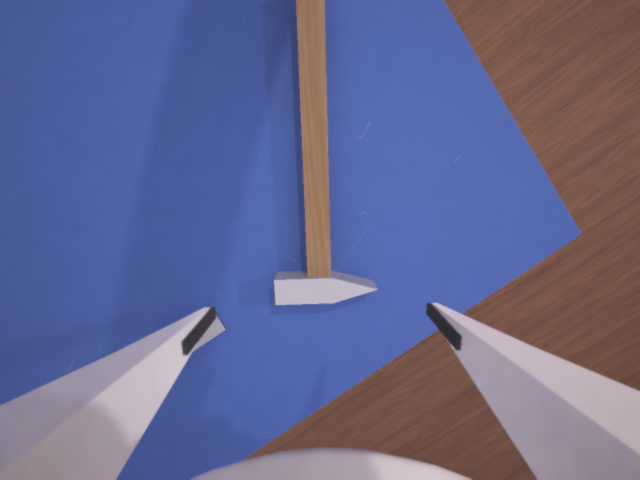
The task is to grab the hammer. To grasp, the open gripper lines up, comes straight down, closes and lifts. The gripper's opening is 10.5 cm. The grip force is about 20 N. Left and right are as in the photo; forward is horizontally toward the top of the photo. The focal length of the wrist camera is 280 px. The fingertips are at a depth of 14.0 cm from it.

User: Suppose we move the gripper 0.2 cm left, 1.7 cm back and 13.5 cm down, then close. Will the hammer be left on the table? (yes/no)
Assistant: no

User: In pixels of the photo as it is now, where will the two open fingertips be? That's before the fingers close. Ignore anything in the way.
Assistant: (265, 265) and (371, 263)

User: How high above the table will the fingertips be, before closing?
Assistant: 0.7 cm

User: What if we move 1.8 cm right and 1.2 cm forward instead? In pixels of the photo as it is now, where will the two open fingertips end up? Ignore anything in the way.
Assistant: (251, 288) and (464, 284)

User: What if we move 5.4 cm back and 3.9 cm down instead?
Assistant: (243, 360) and (398, 357)

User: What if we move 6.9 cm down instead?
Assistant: (249, 269) and (390, 267)

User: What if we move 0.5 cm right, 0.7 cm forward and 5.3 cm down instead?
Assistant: (251, 267) and (405, 264)

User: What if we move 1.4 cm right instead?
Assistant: (243, 312) and (453, 308)

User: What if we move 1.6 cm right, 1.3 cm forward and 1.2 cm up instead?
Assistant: (240, 296) and (474, 292)

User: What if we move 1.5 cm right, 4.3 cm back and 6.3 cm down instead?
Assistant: (271, 327) and (410, 324)

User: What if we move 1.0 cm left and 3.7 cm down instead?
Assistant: (221, 285) and (388, 282)
